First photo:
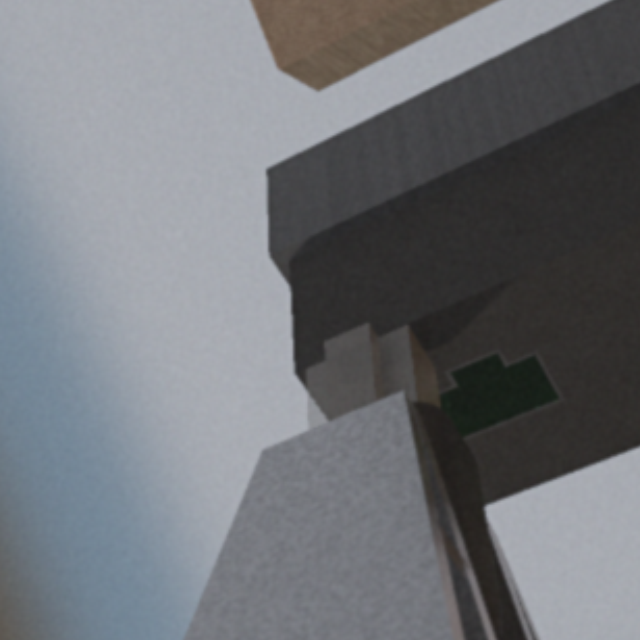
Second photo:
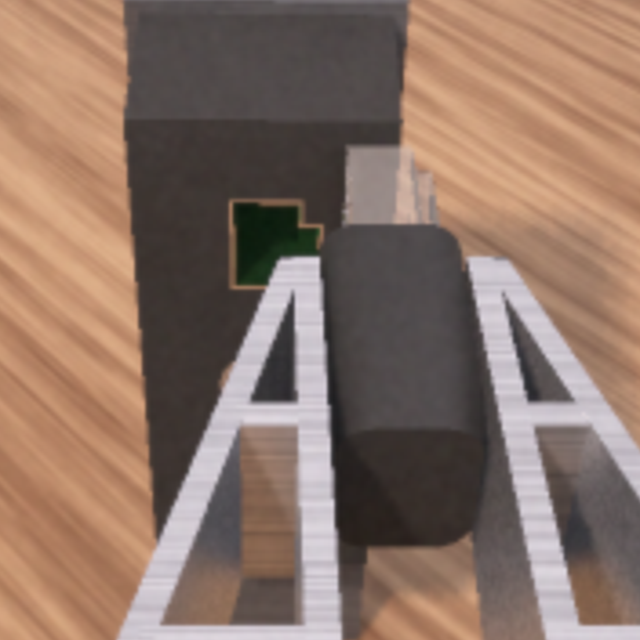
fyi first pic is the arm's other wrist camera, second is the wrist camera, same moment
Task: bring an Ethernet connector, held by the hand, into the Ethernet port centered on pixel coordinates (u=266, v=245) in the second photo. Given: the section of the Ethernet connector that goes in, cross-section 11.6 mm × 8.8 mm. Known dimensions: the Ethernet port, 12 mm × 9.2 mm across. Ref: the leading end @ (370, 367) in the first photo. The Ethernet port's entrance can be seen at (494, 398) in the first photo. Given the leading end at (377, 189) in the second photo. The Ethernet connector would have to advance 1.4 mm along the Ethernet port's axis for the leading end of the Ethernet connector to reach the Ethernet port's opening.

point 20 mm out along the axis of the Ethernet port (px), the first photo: (521, 534)
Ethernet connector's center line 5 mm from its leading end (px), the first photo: (373, 398)
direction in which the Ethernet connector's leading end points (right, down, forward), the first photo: [0.00, -0.67, 0.74]
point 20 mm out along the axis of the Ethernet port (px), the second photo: (262, 378)
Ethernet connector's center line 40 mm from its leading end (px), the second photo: (405, 489)
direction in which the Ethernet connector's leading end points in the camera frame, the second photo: [0.00, -0.67, 0.74]
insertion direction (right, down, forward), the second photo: [0.02, -0.67, 0.74]
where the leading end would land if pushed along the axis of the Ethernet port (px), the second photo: (376, 181)
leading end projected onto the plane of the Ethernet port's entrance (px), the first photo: (369, 359)
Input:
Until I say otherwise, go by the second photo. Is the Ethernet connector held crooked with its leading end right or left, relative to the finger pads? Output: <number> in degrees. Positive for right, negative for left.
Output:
0.0
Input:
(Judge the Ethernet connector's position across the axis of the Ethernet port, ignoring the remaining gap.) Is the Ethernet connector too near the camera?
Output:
Yes
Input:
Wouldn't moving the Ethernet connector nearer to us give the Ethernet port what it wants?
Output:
No
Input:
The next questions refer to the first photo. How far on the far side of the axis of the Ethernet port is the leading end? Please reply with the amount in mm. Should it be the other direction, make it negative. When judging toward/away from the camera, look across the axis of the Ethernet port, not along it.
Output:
-8.1
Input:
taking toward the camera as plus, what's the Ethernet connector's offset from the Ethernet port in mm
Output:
+8.1 mm
